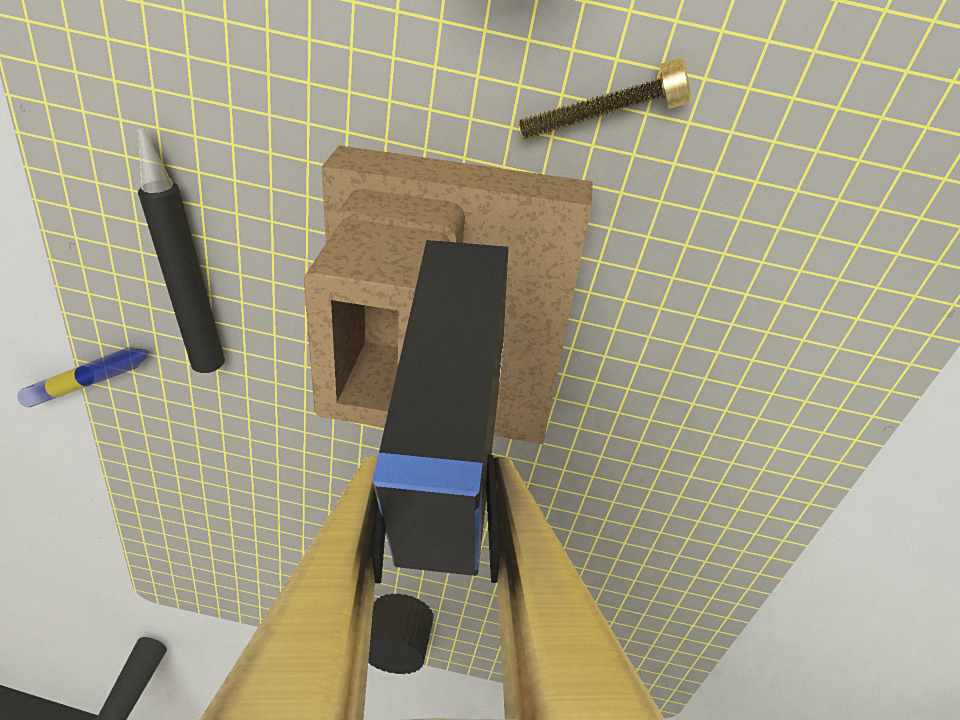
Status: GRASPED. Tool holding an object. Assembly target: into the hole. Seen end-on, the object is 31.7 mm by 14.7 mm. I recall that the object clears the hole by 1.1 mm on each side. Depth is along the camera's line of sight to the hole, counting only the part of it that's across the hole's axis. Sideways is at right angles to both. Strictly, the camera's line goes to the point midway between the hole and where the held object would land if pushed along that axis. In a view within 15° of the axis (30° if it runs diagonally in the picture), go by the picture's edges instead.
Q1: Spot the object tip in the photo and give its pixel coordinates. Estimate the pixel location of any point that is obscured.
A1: (468, 301)

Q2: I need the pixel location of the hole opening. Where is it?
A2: (365, 359)

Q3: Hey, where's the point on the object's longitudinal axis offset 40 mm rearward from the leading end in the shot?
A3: (438, 486)

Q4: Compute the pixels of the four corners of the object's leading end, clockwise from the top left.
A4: (429, 240), (506, 246), (500, 352), (436, 346)

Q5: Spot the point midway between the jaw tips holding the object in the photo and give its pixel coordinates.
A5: (438, 467)

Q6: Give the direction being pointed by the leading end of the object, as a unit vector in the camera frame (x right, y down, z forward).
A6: [0.11, -0.80, 0.60]

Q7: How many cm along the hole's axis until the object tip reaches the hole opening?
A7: 2.4 cm

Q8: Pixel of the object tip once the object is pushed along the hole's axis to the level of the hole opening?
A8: (484, 244)

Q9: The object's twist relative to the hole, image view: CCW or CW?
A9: CCW

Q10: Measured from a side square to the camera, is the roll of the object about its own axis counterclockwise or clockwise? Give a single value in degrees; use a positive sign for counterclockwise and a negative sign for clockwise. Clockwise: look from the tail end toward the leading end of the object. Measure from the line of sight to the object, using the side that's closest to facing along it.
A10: 6

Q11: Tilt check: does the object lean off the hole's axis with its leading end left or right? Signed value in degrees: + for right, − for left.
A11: -7

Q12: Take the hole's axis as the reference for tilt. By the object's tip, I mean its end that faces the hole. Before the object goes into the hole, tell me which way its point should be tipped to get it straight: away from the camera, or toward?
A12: Away

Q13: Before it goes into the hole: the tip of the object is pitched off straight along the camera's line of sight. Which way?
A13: Toward the lens

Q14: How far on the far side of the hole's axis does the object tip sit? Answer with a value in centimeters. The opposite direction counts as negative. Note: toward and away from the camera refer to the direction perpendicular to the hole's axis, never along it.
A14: -4.4

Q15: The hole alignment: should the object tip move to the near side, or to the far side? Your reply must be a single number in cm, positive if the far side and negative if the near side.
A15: 4.4

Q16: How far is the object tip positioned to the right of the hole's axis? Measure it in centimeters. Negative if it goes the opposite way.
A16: 1.6
